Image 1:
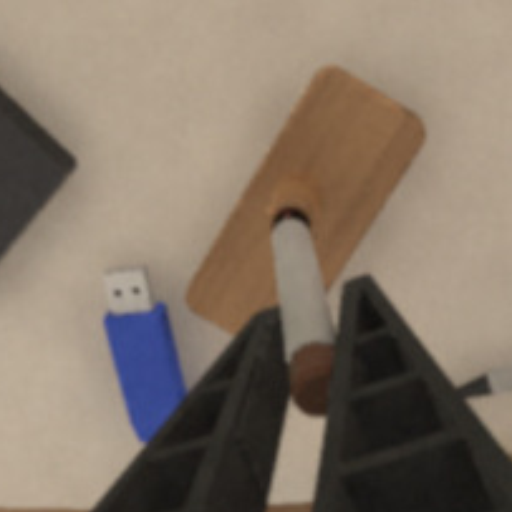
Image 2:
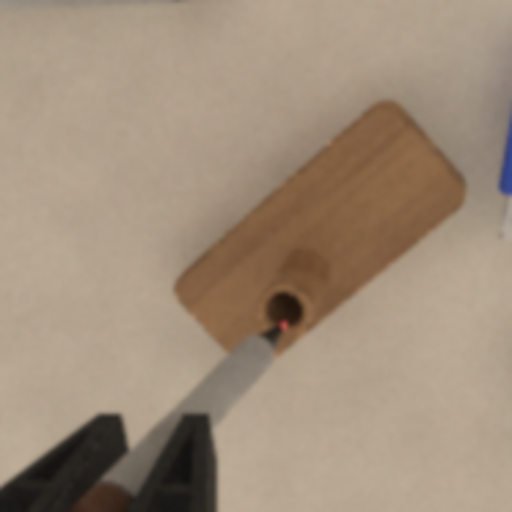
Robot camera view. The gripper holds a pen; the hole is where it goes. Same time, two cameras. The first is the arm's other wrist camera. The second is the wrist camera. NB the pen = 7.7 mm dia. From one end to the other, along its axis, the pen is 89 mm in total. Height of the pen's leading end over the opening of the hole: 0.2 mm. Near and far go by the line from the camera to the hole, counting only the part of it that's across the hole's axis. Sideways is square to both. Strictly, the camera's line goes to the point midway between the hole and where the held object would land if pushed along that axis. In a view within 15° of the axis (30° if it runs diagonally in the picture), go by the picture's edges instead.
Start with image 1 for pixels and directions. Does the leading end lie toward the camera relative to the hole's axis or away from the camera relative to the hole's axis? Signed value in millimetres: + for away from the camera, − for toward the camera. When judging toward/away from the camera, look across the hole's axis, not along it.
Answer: -2
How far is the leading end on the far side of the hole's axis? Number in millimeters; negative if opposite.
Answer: -2
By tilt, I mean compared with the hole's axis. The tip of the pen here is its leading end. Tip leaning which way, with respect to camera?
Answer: Away from the camera.
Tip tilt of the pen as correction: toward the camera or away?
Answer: As correction, the tip should be tilted 3° toward the camera.
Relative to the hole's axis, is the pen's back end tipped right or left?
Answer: right
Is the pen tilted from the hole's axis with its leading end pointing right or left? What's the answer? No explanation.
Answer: left
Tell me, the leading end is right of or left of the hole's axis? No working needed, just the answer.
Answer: left
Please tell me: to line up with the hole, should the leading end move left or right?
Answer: right
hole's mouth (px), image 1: (291, 226)
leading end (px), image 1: (286, 214)
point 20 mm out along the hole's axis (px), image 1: (284, 256)
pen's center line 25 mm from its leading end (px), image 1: (293, 248)
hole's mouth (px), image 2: (284, 310)
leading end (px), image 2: (284, 323)
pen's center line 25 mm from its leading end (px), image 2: (244, 366)
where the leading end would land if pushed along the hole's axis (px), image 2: (285, 323)
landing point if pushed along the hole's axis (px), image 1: (286, 214)
